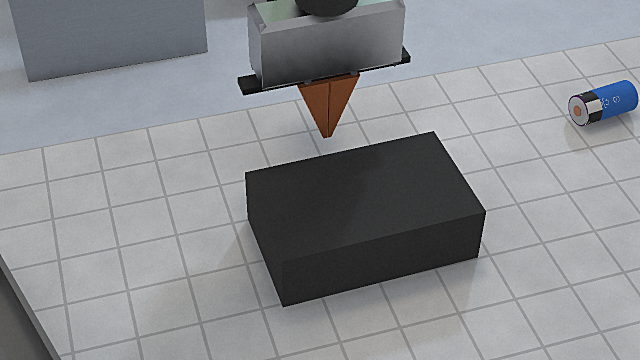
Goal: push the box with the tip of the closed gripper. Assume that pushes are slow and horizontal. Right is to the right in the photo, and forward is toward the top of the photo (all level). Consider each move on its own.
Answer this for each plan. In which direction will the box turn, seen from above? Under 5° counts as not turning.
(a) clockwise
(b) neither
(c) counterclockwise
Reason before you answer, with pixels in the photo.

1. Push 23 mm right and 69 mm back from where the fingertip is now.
Center of mass: [361, 215]
Path: [324, 132] to [357, 196]
The line of the push goes through the center of mass.
That leaves almost no lever to turn it.
Answer: b

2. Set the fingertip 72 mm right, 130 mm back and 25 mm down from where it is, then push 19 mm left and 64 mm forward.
Center of mass: [361, 215]
Path: [431, 287] to [397, 219]
Looking along the push, its line passes 29 mm right of the center of mass.
Pushing on the right turns it counterclockwise.
Answer: c

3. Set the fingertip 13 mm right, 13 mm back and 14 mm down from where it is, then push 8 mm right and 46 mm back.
Center of mass: [361, 215]
Path: [342, 158] to [354, 201]
Looking along the push, its line passes 1 mm right of the center of mass.
That leaves almost no lever to turn it.
Answer: b

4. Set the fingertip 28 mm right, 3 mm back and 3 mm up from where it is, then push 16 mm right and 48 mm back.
Center of mass: [361, 215]
Path: [361, 131] to [386, 175]
Looking along the push, its line passes 26 mm left of the center of mass.
Pushing on the left turns it clockwise.
Answer: a

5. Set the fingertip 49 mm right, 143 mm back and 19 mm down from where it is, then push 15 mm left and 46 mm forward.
Center of mass: [361, 215]
Path: [399, 296] to [373, 245]
Looking along the push, its line passes 1 mm right of the center of mass.
That leaves almost no lever to turn it.
Answer: b

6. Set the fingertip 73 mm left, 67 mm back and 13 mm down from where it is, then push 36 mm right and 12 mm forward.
Center of mass: [361, 215]
Path: [222, 207] to [273, 195]
Looking along the push, its line passes 42 mm left of the center of mass.
Pushing on the left turns it clockwise.
Answer: a

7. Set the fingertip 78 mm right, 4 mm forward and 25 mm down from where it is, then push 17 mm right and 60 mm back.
Center of mass: [361, 215]
Path: [424, 154] to [453, 210]
Looking along the push, its line passes 71 mm left of the center of mass.
Pushing on the left turns it clockwise.
Answer: a

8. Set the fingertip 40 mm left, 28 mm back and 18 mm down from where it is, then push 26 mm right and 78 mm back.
Center of mass: [361, 215]
Path: [270, 175] to [304, 253]
Looking along the push, its line passes 47 mm right of the center of mass.
Pushing on the right turns it counterclockwise.
Answer: c
